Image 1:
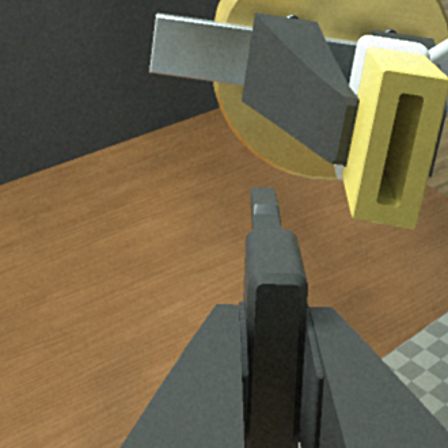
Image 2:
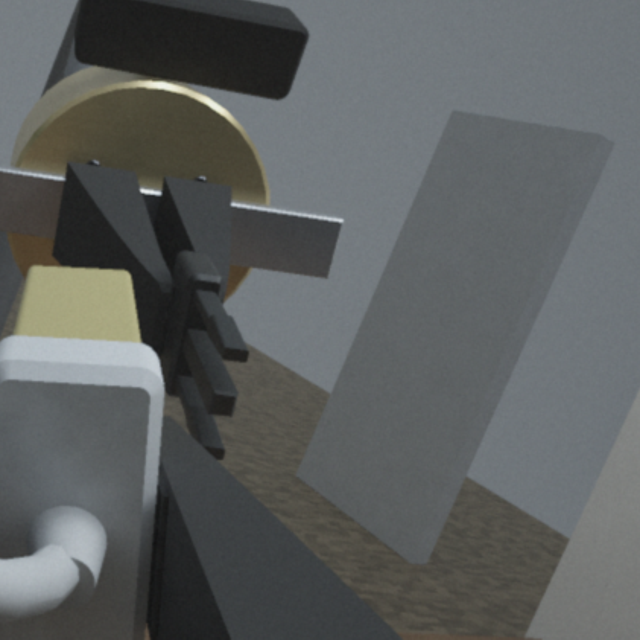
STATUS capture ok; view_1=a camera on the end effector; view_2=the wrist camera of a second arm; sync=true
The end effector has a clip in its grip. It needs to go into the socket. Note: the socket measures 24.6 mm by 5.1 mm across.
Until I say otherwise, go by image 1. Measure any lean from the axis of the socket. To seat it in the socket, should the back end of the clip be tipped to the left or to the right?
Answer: left
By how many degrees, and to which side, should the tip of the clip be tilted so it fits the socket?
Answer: 4° to the right
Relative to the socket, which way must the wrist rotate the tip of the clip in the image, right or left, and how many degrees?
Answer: Right, 4 degrees
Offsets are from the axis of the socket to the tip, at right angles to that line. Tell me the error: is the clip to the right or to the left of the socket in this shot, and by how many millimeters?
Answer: To the left, 29.7 millimeters
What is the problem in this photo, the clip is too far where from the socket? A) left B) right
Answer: A
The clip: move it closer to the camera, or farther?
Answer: Closer
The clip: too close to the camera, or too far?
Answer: Too far
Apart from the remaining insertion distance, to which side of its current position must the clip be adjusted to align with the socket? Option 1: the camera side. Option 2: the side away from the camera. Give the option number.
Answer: 1
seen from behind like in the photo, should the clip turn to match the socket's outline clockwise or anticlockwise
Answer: clockwise
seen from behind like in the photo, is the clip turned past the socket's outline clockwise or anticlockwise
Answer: anticlockwise
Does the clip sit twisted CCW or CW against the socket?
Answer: It sits twisted 7° CCW.
